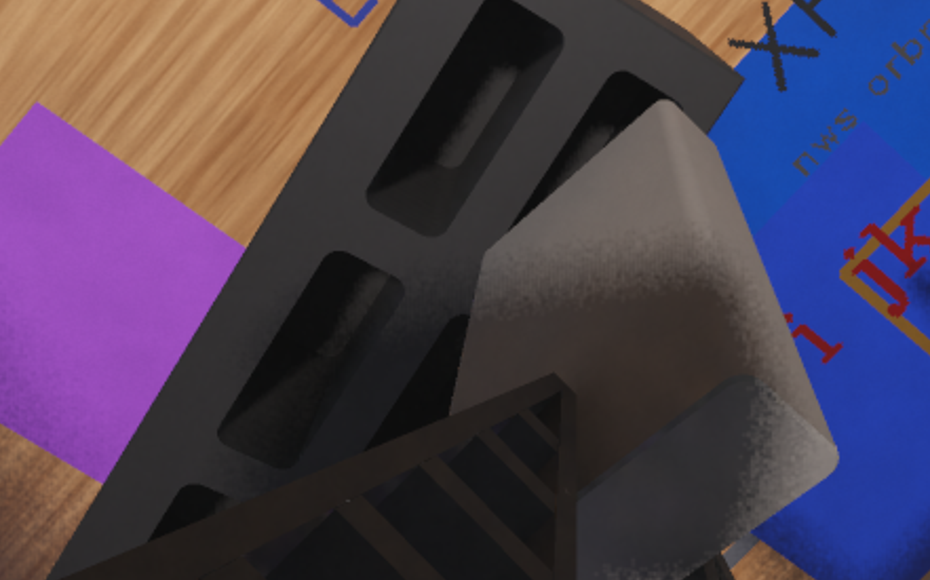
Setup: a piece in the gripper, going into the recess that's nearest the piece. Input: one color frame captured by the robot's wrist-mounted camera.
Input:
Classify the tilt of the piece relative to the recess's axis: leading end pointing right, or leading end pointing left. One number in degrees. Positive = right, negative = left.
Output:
5

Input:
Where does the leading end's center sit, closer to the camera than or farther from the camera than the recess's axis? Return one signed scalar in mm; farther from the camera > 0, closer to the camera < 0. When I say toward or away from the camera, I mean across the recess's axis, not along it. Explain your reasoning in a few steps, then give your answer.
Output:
Leading end at (597, 205), recess at (586, 189)
Gap along the axis ≈ 12.7 mm
Pushed straight in, it lands at (591, 180)
Its miss has a component of 7.5 px closer to the camera
Scale that way ≈ 4.63 px/mm
Offset = 7.5 / 4.63 = 1.6 mm
So: -1.6

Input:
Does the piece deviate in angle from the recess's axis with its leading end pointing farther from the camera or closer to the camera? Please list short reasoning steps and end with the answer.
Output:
If it were straight, the piece would be seen about 24° from end-on
It's seen about 30° from end-on
Its back end leans 30 - 24 = 6° farther from the camera, so its leading end points closer to the camera
So: closer

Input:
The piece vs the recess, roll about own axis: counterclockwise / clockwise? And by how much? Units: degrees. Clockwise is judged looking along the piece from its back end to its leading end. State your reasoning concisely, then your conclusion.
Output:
Across its leading end, its midline runs from (508, 282) to (692, 124)
Matched to the recess, that would run from (530, 296) to (670, 106)
So it's rolled about 13° clockwise
So: 13 degrees clockwise
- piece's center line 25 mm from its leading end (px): (601, 286)
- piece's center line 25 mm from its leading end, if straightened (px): (613, 270)
